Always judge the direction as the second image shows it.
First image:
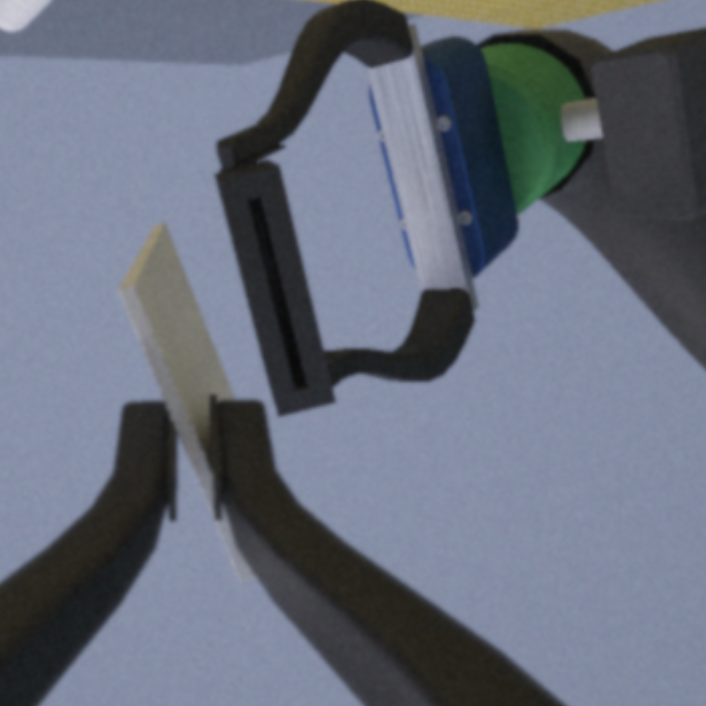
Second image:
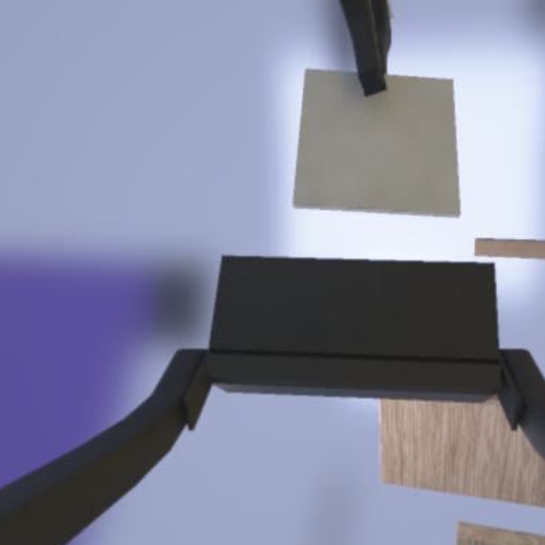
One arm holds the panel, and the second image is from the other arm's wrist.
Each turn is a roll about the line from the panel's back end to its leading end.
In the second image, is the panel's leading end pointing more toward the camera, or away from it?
toward
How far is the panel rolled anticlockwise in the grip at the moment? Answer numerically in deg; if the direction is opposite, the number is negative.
-20
